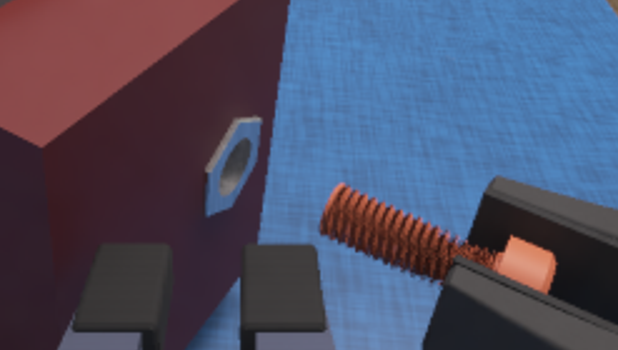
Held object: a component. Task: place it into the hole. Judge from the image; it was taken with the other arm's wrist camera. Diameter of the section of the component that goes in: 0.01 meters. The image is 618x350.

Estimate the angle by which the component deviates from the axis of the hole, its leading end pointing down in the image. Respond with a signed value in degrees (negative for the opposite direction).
0

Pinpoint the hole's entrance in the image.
[235, 166]

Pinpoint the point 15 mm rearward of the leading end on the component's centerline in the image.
[413, 245]

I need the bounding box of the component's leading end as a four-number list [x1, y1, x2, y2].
[318, 182, 342, 234]

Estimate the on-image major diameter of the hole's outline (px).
63

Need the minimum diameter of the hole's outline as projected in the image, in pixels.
21

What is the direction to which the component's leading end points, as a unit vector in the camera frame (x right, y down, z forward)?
[-0.87, -0.34, 0.36]

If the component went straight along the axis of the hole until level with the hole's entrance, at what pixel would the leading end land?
[235, 165]
